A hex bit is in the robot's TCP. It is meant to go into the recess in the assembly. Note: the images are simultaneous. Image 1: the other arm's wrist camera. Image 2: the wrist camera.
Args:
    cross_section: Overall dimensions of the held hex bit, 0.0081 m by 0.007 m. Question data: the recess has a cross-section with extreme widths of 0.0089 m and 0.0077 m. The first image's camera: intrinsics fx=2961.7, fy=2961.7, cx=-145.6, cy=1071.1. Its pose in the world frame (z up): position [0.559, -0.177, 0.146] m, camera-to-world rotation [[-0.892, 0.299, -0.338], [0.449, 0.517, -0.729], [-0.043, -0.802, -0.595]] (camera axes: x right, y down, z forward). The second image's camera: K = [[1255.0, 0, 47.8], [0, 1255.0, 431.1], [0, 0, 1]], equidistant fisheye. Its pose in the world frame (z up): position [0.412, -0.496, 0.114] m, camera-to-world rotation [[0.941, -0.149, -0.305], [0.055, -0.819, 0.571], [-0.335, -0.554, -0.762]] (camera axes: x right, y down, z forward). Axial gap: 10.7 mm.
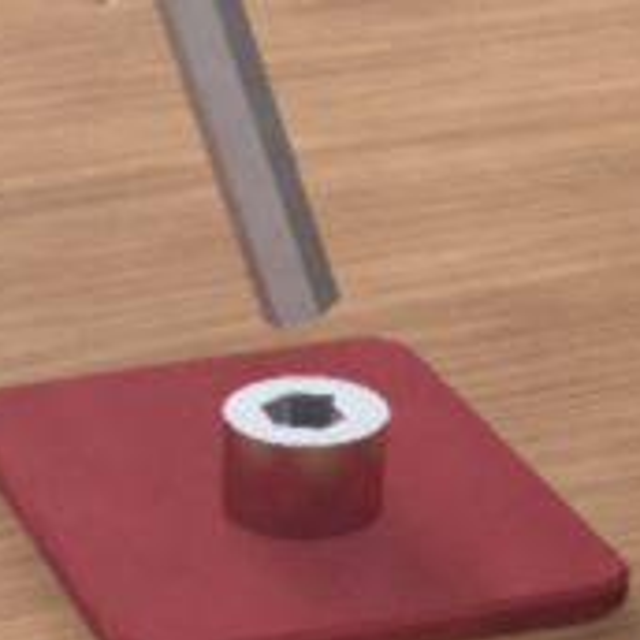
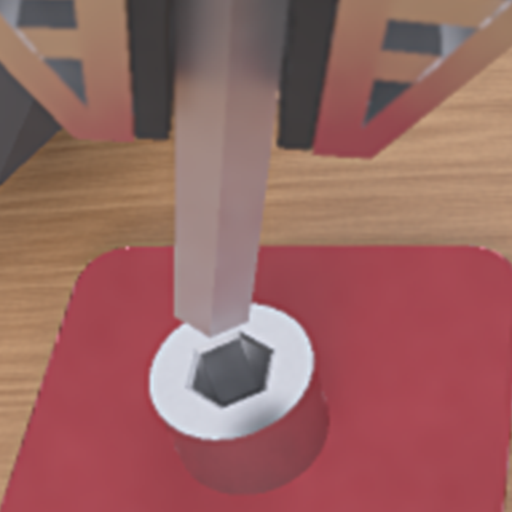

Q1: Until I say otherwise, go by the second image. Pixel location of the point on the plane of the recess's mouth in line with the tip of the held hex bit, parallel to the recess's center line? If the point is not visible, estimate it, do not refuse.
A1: (237, 368)

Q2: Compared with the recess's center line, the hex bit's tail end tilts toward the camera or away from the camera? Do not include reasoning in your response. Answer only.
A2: Toward

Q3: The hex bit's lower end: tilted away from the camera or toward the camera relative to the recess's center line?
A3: Away

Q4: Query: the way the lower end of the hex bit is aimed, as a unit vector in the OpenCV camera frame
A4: [0.09, 0.35, 0.93]

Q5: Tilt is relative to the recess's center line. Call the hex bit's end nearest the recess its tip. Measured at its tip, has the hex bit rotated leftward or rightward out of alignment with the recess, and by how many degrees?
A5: Leftward, 11°

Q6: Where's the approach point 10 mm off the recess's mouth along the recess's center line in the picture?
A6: (206, 307)

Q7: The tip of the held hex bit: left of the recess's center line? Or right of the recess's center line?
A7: Right

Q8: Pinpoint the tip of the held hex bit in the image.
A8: (212, 302)

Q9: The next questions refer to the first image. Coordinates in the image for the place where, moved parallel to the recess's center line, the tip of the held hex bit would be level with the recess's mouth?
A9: (299, 411)

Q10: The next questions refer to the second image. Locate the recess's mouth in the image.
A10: (230, 369)

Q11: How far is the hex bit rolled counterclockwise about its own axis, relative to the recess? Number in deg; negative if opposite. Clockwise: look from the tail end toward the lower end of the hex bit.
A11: 6

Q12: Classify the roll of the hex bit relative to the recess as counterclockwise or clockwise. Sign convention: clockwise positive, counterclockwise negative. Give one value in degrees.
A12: -6

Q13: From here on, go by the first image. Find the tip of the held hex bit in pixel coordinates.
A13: (304, 314)

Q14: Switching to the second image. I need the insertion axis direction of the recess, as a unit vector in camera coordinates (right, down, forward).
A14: [0.33, 0.55, 0.76]

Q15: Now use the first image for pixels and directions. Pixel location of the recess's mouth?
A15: (305, 410)

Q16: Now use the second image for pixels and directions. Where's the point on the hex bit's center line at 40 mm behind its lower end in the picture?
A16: (229, 41)

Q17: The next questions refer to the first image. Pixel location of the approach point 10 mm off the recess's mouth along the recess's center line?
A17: (310, 319)

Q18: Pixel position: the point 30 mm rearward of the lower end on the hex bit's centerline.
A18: (208, 31)

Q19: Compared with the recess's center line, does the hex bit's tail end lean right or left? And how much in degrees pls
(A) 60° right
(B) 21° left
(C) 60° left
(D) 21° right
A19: B

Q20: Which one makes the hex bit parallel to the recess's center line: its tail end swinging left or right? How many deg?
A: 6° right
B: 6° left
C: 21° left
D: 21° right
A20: D
